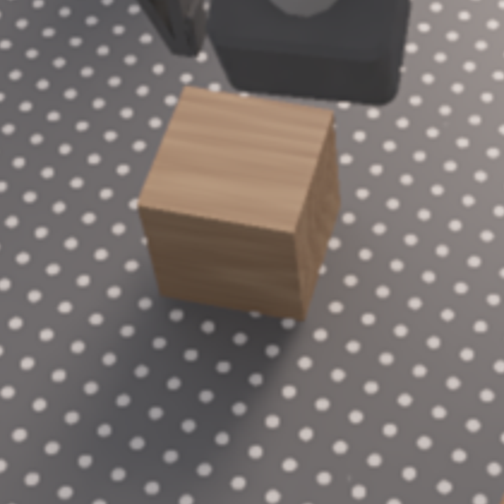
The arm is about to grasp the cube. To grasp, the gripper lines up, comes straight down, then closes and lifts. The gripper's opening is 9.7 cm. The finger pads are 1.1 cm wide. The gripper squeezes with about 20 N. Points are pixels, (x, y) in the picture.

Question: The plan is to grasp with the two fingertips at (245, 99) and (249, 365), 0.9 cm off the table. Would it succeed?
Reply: Yes.
